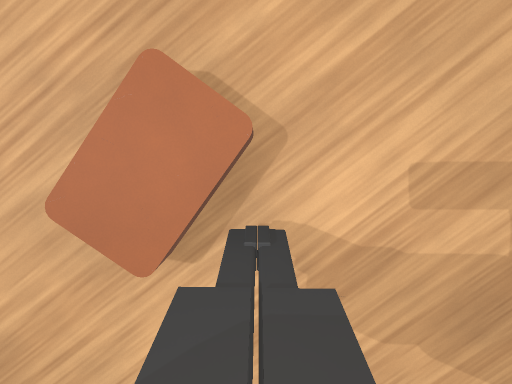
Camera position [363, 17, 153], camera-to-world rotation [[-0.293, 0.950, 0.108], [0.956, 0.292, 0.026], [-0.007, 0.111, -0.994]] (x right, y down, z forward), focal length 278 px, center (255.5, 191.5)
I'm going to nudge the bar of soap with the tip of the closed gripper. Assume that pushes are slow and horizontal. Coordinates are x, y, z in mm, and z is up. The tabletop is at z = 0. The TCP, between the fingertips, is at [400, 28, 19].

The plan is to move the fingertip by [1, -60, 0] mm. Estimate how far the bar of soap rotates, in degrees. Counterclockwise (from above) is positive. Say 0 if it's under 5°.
-36
